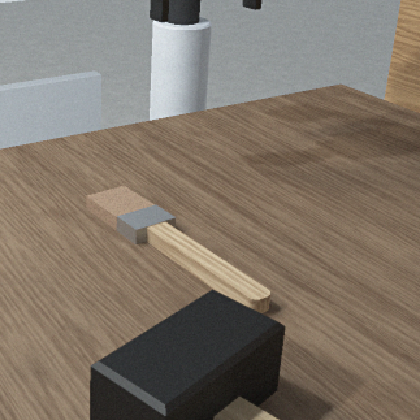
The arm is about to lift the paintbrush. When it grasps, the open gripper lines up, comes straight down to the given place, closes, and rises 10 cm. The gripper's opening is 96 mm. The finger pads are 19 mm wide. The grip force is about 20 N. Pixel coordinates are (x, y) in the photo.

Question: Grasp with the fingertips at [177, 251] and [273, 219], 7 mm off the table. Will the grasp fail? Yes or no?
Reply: Yes
